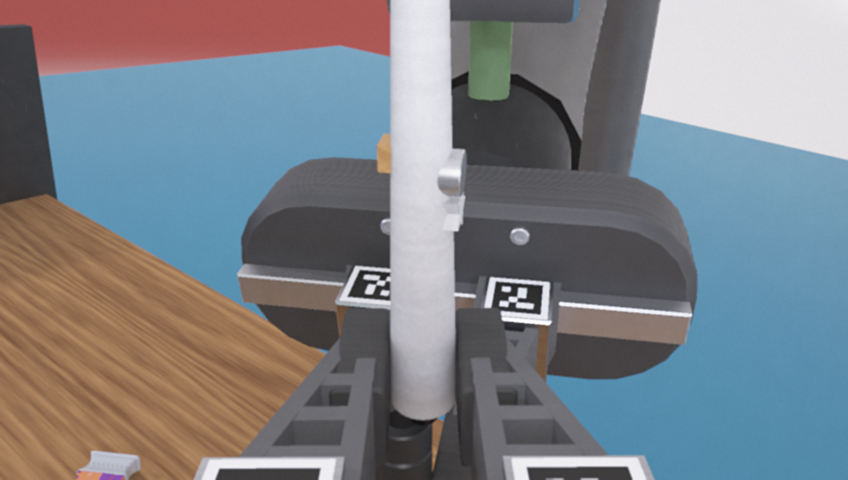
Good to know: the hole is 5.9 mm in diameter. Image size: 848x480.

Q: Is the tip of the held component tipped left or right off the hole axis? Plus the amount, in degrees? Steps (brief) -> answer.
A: Tip at [423, 414]
50 mm back along its center line: [421, 172]
If it were straight, that would be at [422, 155]
The difference has a component of 2.1 px left
At about 6.57 px/mm, that's 2.1 / 6.57 = 0.3 mm
Its rear end leans asin(0.3 / 50) = 0° that way
=> 0°
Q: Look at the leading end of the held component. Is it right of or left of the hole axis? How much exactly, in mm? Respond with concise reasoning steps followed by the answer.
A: Tip at [423, 414], hole at [402, 418]
Gap along the axis ≈ 0.9 mm
Pushed straight in, it lands at [423, 418]
Its miss has a component of 21.5 px right
Scale that way ≈ 5.37 px/mm
Offset = 21.5 / 5.37 = 4.0 mm
=> right, 4.0 mm
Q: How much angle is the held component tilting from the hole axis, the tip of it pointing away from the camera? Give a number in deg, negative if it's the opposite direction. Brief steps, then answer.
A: If it were straight, the held component would be seen about 52° from end-on
It's seen about 44° from end-on
Its rear end leans 52 - 44 = 8° toward the camera, so its tip points away from the camera
=> 8
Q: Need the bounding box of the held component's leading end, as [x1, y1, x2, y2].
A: [408, 403, 438, 426]
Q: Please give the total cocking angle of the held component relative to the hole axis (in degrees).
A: 8°
